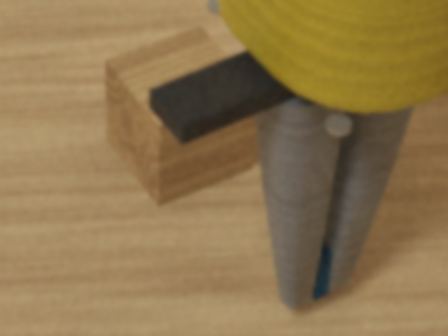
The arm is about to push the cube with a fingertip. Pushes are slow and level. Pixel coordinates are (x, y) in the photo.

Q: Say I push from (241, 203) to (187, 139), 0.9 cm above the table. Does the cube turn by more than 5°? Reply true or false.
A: false
